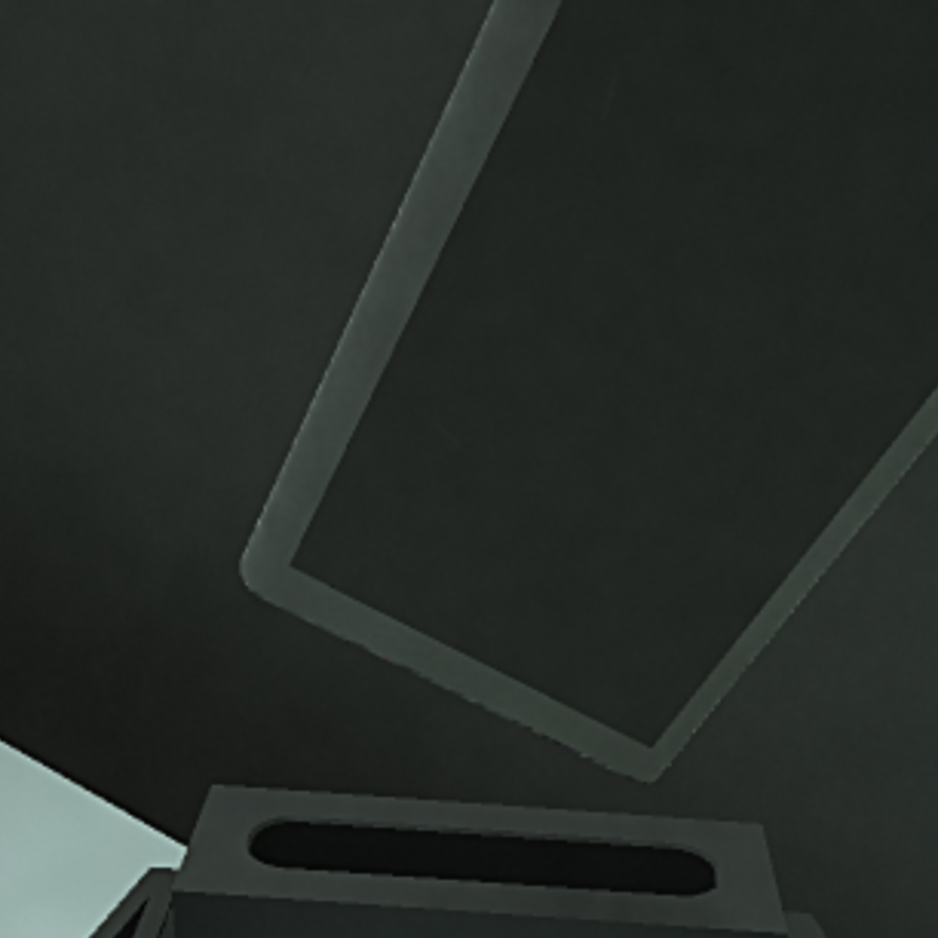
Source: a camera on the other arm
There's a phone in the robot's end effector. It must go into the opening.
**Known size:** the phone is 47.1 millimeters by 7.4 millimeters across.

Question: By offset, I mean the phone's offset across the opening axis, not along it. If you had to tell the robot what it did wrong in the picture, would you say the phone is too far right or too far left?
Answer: I'd say it's too far left.
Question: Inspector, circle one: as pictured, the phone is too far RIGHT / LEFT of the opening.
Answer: Left
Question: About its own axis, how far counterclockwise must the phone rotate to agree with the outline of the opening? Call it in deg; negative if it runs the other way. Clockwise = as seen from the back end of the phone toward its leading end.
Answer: -3
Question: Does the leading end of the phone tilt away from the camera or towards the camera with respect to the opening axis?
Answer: away
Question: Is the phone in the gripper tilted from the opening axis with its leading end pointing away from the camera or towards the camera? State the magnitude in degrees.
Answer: away, 12°
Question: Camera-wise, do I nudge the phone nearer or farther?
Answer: nearer
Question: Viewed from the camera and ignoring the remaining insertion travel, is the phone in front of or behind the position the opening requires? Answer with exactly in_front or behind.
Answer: behind
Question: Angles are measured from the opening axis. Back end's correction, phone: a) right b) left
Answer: b
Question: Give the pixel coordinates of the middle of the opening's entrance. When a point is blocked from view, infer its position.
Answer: x=484, y=855
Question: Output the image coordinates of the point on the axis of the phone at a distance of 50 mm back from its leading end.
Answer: x=761, y=193
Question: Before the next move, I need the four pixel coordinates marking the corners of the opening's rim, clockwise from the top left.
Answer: x=259, y=815, x=711, y=847, x=719, y=896, x=244, y=863
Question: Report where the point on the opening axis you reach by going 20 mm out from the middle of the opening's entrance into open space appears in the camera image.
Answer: x=496, y=677
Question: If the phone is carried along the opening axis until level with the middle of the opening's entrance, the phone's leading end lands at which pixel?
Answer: x=449, y=844
